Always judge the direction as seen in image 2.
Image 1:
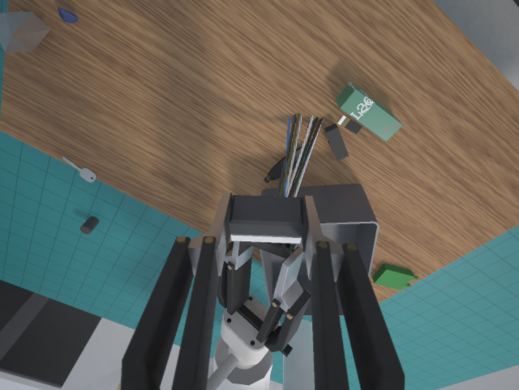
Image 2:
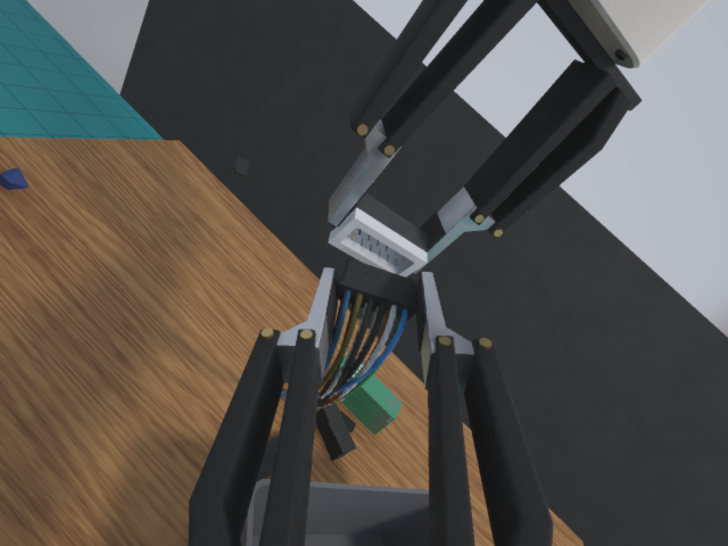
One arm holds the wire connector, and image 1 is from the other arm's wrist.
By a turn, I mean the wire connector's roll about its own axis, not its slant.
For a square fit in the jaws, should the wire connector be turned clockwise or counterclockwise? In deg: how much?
Counterclockwise, 19 deg

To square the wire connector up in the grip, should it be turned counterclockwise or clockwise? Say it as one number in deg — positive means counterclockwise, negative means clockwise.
19

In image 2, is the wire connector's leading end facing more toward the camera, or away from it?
Away
